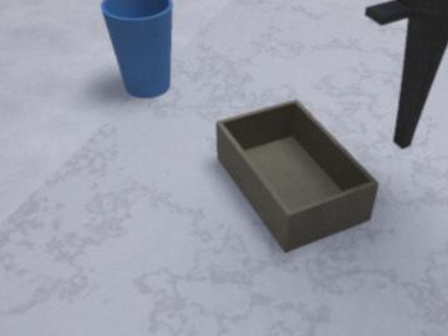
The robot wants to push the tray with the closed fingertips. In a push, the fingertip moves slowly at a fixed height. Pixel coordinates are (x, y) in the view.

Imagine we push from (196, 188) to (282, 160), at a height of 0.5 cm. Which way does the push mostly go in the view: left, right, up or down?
right

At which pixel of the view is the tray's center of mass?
(290, 174)

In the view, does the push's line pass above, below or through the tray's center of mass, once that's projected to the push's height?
Above it

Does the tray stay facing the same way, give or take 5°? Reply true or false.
false
